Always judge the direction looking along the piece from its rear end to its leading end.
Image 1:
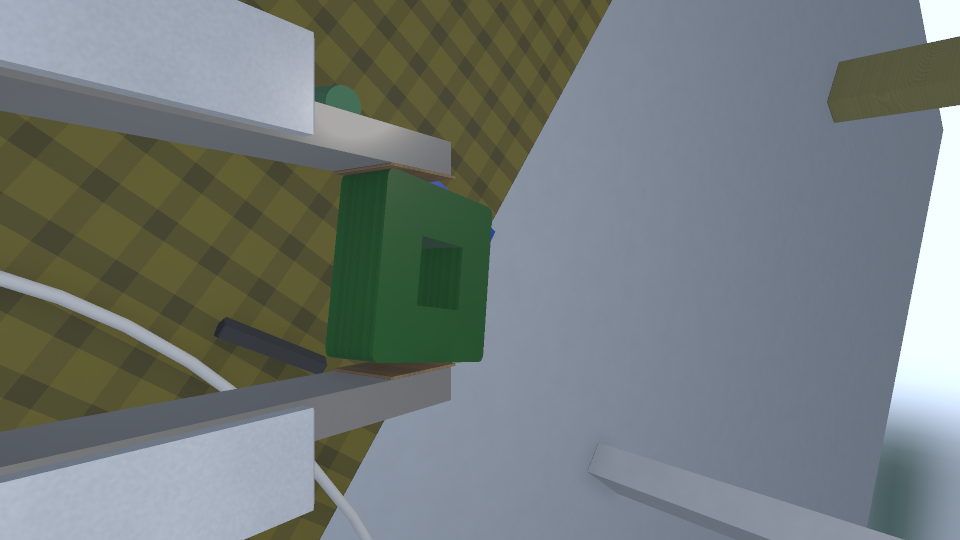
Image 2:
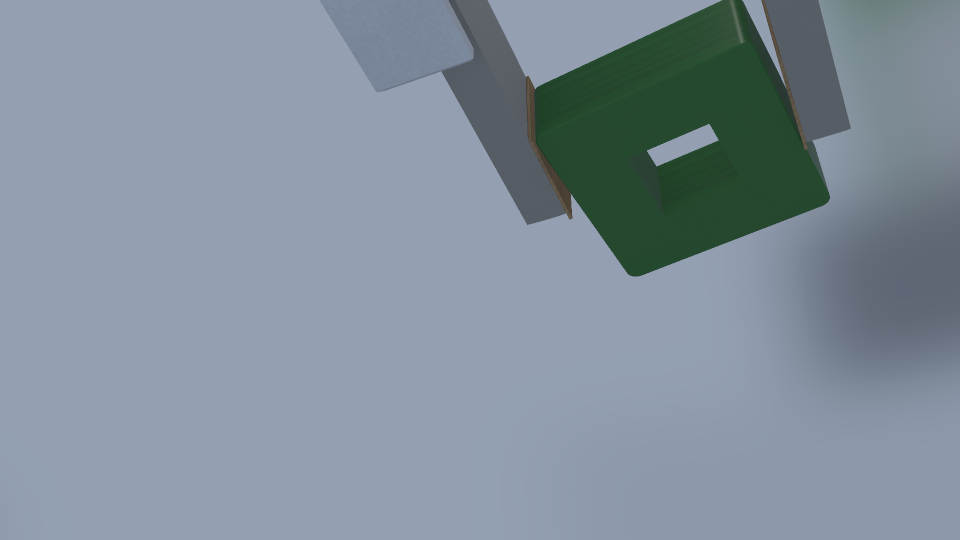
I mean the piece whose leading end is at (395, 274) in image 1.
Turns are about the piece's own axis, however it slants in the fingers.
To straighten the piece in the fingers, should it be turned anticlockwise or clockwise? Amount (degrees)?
7 deg anticlockwise

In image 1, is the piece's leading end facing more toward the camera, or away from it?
Away

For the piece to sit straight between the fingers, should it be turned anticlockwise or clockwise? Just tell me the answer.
Anticlockwise
